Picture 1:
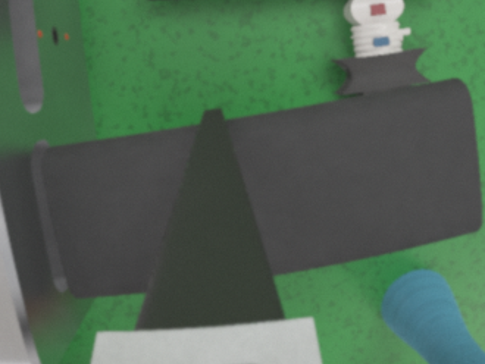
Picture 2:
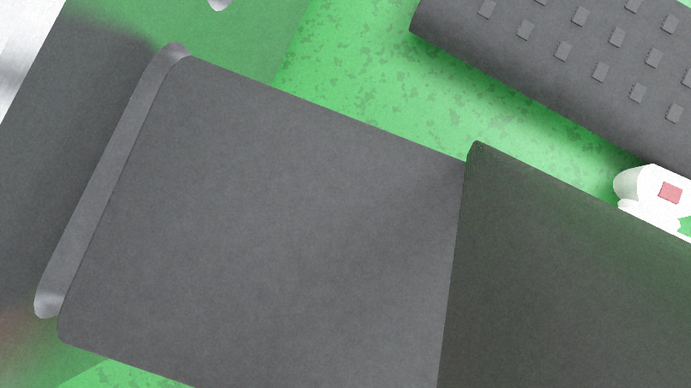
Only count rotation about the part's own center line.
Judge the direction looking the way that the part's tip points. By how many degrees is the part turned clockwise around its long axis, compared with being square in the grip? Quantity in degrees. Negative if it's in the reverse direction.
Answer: +23
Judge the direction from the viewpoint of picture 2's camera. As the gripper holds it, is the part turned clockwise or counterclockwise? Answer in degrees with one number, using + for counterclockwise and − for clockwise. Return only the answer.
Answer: -23
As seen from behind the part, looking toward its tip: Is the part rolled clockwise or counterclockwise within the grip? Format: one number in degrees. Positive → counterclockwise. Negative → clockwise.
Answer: -23
